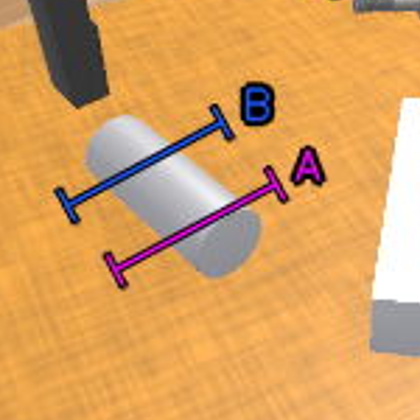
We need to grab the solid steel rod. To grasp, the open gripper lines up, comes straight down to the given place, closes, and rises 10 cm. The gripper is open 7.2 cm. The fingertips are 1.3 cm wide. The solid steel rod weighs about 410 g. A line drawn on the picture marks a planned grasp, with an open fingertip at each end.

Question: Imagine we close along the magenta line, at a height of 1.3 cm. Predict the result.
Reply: It's held firmly, and lifts cleanly.
